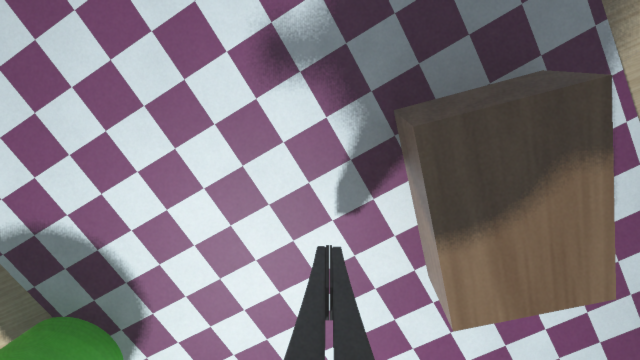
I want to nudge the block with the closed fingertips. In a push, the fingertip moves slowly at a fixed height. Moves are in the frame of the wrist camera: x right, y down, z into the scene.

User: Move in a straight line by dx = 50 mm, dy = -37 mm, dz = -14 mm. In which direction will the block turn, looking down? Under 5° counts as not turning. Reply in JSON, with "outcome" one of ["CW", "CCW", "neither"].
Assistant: {"outcome": "CW"}
